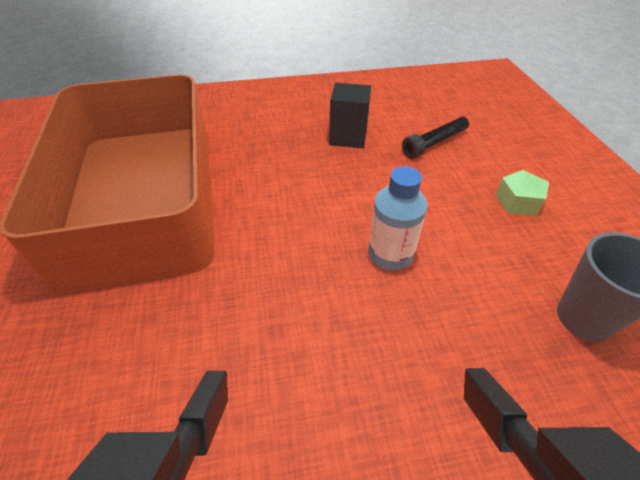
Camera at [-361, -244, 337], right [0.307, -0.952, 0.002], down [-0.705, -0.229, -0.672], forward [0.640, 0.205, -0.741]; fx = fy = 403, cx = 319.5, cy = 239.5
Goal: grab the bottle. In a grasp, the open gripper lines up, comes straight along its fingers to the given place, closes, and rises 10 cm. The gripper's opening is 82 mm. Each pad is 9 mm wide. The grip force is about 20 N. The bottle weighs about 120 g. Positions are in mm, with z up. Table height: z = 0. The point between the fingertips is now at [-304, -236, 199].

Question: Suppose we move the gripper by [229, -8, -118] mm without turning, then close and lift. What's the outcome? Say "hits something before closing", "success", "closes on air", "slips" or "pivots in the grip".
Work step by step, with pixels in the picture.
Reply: Open fingertips: [370, 208] and [458, 207]
Their height above the table: 81 mm
Way in: clear.
The fingers overlap it by 4 mm from their tips.
They meet a corner or a slope.
That's too steep for friction to hold.
Answer: slips

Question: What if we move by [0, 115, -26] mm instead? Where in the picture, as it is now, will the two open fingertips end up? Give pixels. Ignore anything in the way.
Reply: [8, 332] and [189, 330]

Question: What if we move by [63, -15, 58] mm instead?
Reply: [326, 152] and [571, 151]

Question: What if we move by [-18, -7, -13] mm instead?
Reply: [228, 458] and [470, 455]

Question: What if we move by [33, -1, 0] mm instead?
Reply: [267, 310] and [472, 308]

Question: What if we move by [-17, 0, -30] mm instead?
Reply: [221, 460] and [439, 457]

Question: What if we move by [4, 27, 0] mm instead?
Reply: [165, 354] and [388, 352]

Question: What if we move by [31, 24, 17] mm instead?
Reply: [200, 272] and [417, 270]
